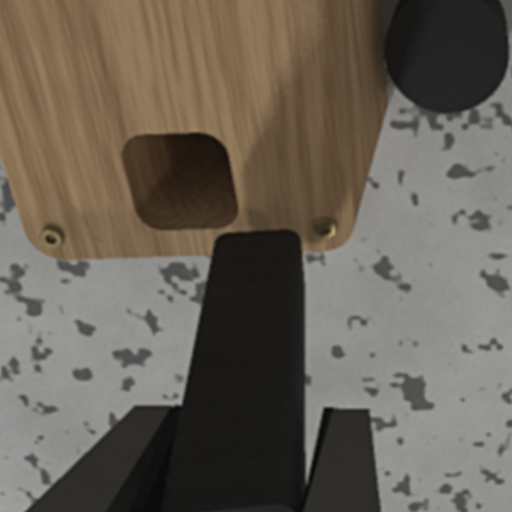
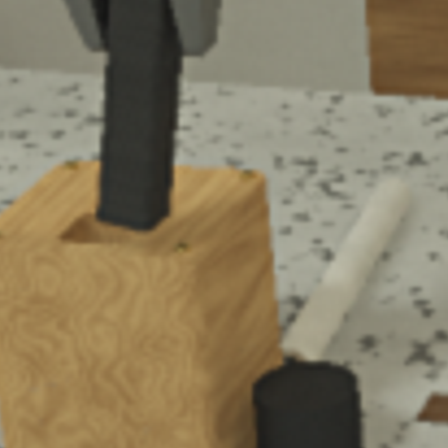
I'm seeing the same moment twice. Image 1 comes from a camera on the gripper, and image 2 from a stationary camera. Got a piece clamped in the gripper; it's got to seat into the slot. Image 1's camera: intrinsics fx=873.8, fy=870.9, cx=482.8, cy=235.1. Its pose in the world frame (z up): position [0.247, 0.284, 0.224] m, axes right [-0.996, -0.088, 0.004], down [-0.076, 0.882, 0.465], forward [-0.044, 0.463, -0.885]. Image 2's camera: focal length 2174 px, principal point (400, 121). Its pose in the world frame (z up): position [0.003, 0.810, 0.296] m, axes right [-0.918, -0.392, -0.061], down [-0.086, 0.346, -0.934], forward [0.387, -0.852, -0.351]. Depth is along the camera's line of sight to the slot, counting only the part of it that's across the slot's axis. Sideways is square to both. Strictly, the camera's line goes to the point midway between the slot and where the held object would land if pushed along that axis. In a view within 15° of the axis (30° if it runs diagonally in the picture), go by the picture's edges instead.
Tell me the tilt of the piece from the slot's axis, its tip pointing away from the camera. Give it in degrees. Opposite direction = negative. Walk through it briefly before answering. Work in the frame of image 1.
Tip at (260, 267)
50 mm back along its center line: (244, 441)
If it were straight, that would be at (179, 448)
The difference has a component of 29.7 px toward the camera
At about 5.66 px/mm, that's 29.7 / 5.66 = 5.2 mm
Its tail end leans asin(5.2 / 50) = 6° that way, so its tip points away from the camera
Answer: 6
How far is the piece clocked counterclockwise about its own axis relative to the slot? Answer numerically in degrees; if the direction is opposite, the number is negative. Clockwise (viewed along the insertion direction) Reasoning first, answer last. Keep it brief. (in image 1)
Across its tip, its midline runs from (217, 270) to (303, 264)
Matched to the slot, that would run from (217, 272) to (303, 262)
So it's rolled about 3° clockwise
Answer: -3
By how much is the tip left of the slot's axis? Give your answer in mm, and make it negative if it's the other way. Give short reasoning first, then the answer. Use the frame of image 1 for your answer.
Tip at (260, 267), slot at (181, 182)
Gap along the axis ≈ 10.1 mm
Pushed straight in, it lands at (271, 242)
Its miss has a component of 108.4 px right
Scale that way ≈ 5.33 px/mm
Offset = 108.4 / 5.33 = 20.3 mm
Answer: -20.3
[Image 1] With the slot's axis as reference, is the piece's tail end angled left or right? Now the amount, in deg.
Right, 8 degrees
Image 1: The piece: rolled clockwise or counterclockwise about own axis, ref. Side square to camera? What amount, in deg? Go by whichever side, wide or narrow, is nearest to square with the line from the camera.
Counterclockwise, 10 degrees
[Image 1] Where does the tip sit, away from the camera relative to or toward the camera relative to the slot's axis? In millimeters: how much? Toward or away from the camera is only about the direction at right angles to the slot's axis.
Away, 2.1 mm
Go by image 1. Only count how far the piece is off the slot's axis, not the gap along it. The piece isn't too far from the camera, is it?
Yes, it is.
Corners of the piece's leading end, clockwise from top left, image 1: (212, 232), (300, 227), (306, 300), (221, 306)
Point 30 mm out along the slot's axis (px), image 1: (124, 259)
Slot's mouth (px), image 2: (103, 228)
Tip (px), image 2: (133, 216)
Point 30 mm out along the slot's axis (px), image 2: (91, 123)
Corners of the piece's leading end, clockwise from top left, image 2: (92, 220), (119, 197), (174, 212), (148, 235)
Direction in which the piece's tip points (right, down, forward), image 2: [-0.11, 0.91, 0.39]
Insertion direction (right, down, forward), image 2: [0.06, 0.93, 0.35]
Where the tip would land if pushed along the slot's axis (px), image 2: (137, 252)
